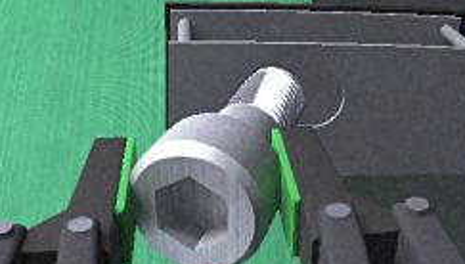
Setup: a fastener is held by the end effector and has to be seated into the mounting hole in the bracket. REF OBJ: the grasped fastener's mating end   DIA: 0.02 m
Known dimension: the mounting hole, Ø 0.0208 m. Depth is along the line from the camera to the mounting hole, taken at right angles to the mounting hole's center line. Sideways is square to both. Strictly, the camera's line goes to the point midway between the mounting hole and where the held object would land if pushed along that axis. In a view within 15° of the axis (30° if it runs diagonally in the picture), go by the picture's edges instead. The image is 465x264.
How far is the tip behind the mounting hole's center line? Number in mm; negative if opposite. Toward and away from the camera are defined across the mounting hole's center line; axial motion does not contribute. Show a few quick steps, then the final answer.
Tip at (274,97), mounting hole at (313,99)
Gap along the axis ≈ 11.6 mm
Pushed straight in, it lands at (269,83)
Its miss has a component of 31.6 px toward the viewer
Scale that way ≈ 2.83 px/mm
Offset = 31.6 / 2.83 = 11.2 mm
So: -11.2

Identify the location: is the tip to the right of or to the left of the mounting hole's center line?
left

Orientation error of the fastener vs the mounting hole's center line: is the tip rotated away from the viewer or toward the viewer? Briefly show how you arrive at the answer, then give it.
Tip at (274,97)
50 mm back along its center line: (223,169)
If it were straight, that would be at (303,183)
The difference has a component of 34.3 px toward the viewer
At about 3.7 px/mm, that's 34.3 / 3.7 = 9.3 mm
Its tail end leans asin(9.3 / 50) = 11° that way, so its tip points away from the viewer
So: away

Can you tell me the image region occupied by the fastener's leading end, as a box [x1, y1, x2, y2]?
[246, 68, 303, 125]

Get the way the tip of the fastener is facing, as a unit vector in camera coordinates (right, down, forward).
[0.39, -0.37, 0.85]

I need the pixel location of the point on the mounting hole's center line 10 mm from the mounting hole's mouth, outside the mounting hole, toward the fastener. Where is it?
(319,112)

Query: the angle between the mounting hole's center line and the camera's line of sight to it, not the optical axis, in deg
26°
